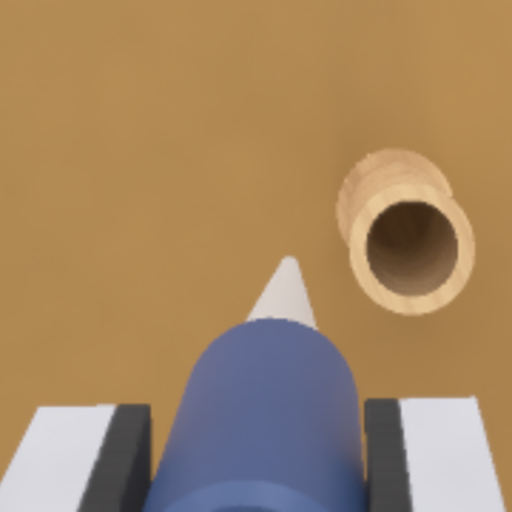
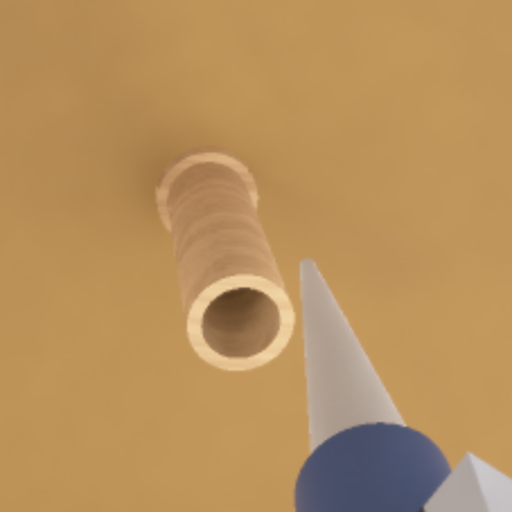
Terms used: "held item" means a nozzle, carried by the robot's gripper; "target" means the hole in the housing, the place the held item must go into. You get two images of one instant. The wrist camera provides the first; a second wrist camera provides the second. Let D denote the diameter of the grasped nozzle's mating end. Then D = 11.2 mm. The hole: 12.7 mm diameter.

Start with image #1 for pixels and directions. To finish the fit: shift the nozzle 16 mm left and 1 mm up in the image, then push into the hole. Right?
Not yet. That move goes the wrong way. Tilt the nozzle's tail end 5° up in the image, pivoting on its tip. Move the nozzle 16 mm right and 1 mm up in the image. Then push it straight in.
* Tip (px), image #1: (289, 265)
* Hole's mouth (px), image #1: (411, 248)
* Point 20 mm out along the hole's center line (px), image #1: (420, 269)
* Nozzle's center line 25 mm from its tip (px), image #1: (282, 318)
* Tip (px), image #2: (307, 265)
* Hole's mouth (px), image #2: (241, 323)
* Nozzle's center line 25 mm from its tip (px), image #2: (331, 346)
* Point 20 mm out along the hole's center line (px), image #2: (259, 392)
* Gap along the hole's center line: 9 mm
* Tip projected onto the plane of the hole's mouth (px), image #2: (295, 240)
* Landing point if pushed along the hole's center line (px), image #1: (292, 256)
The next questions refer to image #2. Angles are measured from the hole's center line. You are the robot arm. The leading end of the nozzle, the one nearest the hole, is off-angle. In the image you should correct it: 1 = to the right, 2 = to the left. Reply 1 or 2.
2
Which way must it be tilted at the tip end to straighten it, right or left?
left
